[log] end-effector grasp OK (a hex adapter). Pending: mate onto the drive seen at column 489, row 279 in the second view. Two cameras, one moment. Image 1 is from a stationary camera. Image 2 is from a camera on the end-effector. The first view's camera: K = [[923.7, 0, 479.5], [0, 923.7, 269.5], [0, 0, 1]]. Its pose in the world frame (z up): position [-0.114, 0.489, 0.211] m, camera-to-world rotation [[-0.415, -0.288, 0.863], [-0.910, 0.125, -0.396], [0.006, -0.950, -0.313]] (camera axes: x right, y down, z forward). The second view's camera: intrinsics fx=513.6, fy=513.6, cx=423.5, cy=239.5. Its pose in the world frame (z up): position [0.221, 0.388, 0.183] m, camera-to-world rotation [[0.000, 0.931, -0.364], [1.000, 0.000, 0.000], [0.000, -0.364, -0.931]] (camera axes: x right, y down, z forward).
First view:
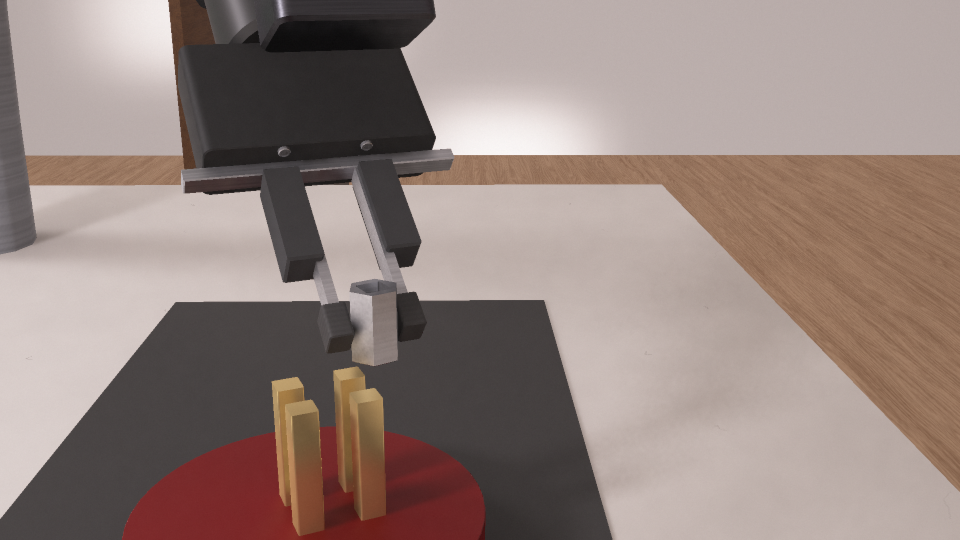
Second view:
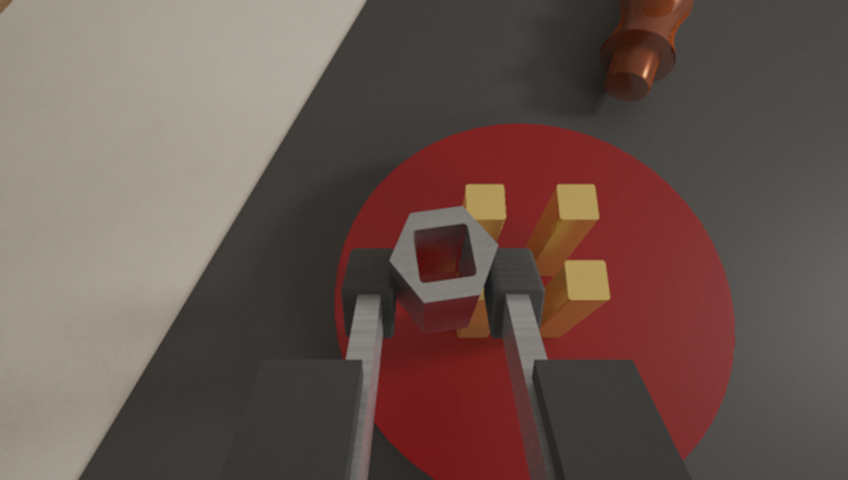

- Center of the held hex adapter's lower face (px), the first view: (375, 356)
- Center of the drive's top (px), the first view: (349, 373)
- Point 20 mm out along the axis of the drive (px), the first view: (346, 322)
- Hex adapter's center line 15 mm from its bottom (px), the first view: (374, 318)
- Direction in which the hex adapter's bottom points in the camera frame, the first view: [-0.01, 0.95, 0.31]
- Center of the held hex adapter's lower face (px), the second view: (439, 294)
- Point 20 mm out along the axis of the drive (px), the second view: (501, 250)
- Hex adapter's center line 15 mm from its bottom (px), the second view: (441, 274)
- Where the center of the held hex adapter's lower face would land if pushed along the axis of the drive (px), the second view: (439, 297)
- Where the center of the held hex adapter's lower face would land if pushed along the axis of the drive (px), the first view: (375, 363)

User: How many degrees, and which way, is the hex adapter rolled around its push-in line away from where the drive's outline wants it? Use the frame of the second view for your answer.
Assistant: 9° counterclockwise.

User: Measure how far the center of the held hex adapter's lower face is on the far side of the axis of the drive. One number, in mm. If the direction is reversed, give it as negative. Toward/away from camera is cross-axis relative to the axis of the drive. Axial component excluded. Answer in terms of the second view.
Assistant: -7.3

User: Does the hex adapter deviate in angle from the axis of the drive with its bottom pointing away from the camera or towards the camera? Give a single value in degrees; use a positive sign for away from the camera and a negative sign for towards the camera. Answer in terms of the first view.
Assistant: 0
